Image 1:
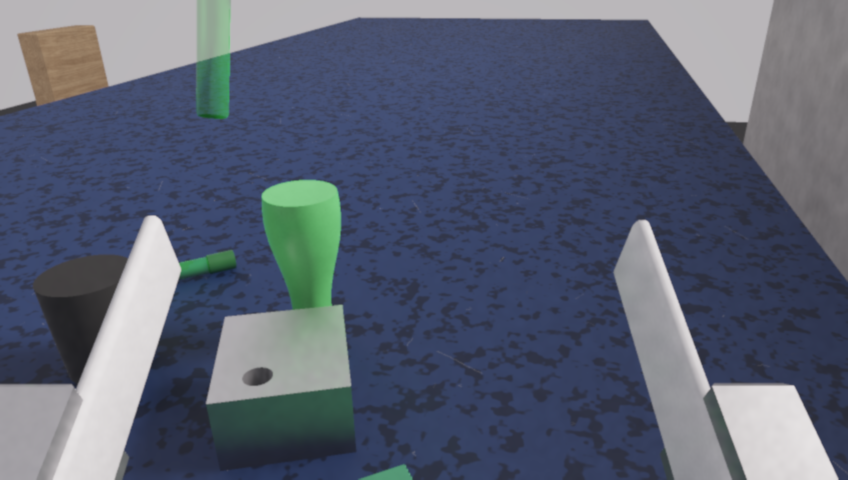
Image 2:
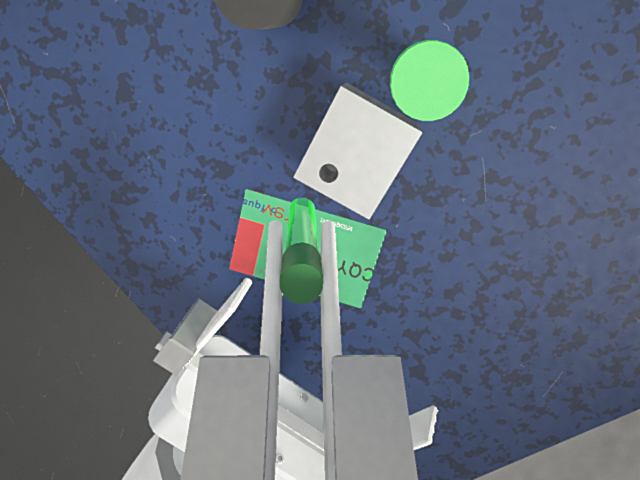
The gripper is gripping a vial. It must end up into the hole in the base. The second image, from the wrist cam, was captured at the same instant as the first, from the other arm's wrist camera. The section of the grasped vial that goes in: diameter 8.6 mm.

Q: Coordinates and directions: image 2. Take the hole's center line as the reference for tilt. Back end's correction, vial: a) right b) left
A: b
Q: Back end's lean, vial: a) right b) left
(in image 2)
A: a
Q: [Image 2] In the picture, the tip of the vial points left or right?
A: left
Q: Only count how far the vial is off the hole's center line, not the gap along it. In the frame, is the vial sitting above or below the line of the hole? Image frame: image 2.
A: Above
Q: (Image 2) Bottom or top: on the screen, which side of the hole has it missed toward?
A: top
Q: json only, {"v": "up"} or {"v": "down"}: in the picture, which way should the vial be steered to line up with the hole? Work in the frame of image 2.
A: {"v": "down"}
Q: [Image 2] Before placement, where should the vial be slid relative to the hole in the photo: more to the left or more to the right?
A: It should be slid more to the left.
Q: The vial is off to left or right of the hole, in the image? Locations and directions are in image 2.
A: Right
